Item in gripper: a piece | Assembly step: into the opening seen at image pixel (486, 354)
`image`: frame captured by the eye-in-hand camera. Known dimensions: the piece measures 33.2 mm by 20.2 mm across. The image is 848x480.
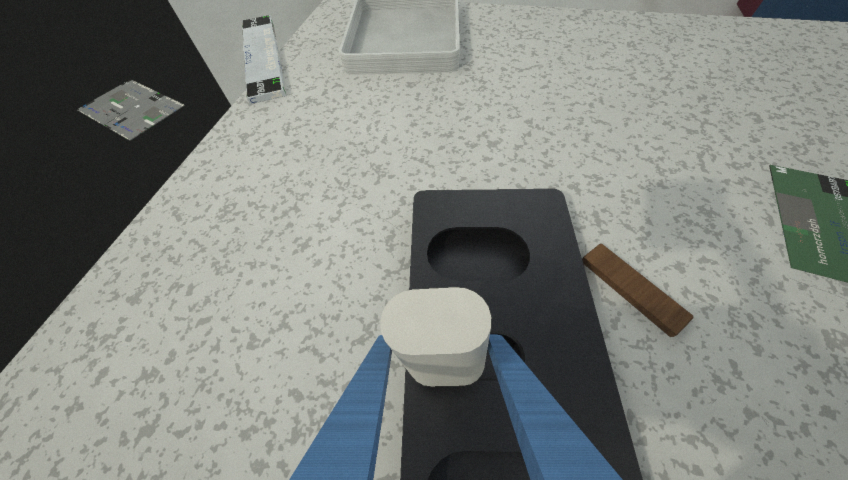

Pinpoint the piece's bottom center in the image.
(445, 360)
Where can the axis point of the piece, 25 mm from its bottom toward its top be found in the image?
(441, 345)
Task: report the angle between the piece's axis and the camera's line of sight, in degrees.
13.0
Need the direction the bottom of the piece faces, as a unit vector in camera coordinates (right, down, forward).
[0.12, 0.54, 0.83]
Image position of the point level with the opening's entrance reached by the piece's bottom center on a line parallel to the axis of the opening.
(445, 366)
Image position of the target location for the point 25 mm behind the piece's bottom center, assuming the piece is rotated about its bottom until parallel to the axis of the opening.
(447, 345)
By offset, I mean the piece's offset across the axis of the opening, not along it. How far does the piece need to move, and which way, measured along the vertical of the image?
5.0 mm toward the top
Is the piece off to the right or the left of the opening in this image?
The left
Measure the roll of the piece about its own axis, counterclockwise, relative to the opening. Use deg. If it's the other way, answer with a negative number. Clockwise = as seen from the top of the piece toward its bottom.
1.3
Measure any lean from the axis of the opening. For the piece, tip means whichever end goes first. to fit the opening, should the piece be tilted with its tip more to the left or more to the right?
left
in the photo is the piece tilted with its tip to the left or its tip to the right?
right
